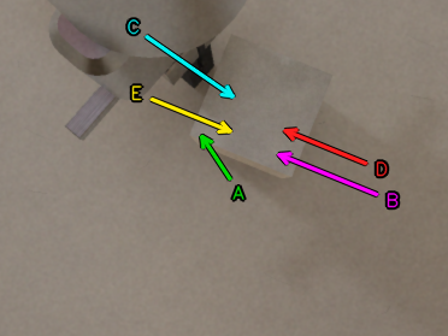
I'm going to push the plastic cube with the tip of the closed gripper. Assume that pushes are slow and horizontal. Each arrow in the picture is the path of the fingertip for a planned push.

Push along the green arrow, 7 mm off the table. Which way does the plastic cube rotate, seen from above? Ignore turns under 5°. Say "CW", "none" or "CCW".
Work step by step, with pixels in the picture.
The push goes from (229, 178) to (202, 136).
In the picture, it goes mostly up.
The center of mass is at (258, 113). Projected to the push's height, it's at (257, 118).
The push's line passes left of the center of mass.
Pushing up, left of the center of mass, turns it clockwise.
Answer: CW
